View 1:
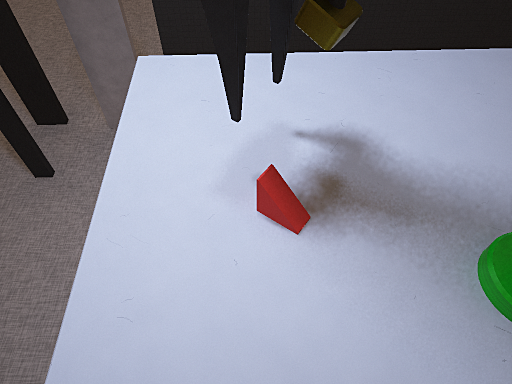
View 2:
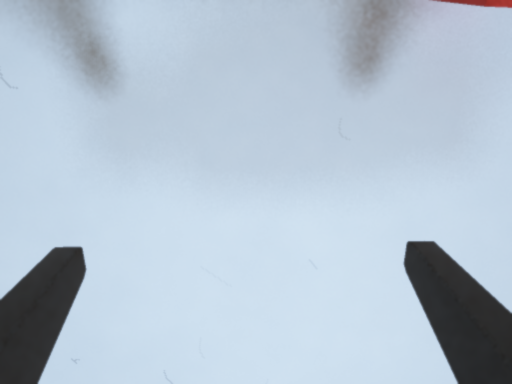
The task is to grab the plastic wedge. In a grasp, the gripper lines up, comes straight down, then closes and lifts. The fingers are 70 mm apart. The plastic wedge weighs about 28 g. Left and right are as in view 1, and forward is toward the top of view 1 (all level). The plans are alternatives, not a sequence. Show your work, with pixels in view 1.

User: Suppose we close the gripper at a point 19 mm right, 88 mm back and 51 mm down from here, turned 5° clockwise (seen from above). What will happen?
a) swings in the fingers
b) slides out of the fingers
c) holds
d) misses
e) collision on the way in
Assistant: Open fingertips: (254, 222) and (297, 178)
Their height above the table: 16 mm
Way in: clear.
The fingers overlap it by 24 mm from their tips.
Width at the pads: 23 mm
Once gripped, the pads press on it head-on.
Weight: about 28 g
Center of mass: (277, 200), 2 mm horizontally from the middle of where it's gripped
The pads can hold that.
Answer: c

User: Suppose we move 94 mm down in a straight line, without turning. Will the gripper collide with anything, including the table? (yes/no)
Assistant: Path of the gripper's tip: (257, 100) to (256, 162)
Height above the table: 67 mm to -26 mm
After 68 mm, a finger hits the table at (235, 167).
Answer: yes

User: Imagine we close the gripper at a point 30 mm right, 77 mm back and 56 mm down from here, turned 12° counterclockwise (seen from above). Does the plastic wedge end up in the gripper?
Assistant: Open fingertips: (275, 220) and (297, 169)
Their height above the table: 12 mm
Way in: clear.
The fingers overlap it by 24 mm from their tips.
Width at the pads: 23 mm
Once gripped, the pads press on it head-on.
Weight: about 28 g
Center of mass: (277, 200), 4 mm horizontally from the middle of where it's gripped
The pads can hold that.
Answer: Yes.

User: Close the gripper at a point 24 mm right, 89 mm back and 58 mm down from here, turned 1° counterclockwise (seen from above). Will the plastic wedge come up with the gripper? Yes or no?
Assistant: Open fingertips: (263, 229) and (298, 181)
Their height above the table: 9 mm
Way in: clear.
The fingers overlap it by 26 mm from their tips.
Width at the pads: 24 mm
Once gripped, the pads press on it head-on.
Weight: about 28 g
Center of mass: (277, 200), 3 mm horizontally from the middle of where it's gripped
The pads can hold that.
Answer: Yes

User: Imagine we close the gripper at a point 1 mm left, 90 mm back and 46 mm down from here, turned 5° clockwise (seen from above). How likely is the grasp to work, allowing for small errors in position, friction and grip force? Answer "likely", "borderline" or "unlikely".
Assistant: Open fingertips: (232, 220) and (277, 175)
Their height above the table: 22 mm
Way in: clear.
The fingers overlap it by 27 mm from their tips.
Width at the pads: 24 mm
Once gripped, the pads press on it about 5° from head-on.
Weight: about 28 g
Center of mass: (277, 200), 17 mm horizontally from the middle of where it's gripped
The pads can hold that.
Answer: likely

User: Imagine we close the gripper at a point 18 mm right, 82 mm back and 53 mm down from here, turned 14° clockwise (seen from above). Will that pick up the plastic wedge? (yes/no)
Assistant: Open fingertips: (249, 214) and (299, 177)
Their height above the table: 15 mm
Way in: clear.
The fingers overlap it by 32 mm from their tips.
Width at the pads: 24 mm
Once gripped, the pads press on it head-on.
Weight: about 28 g
Center of mass: (277, 200), 8 mm horizontally from the middle of where it's gripped
The pads can hold that.
Answer: yes
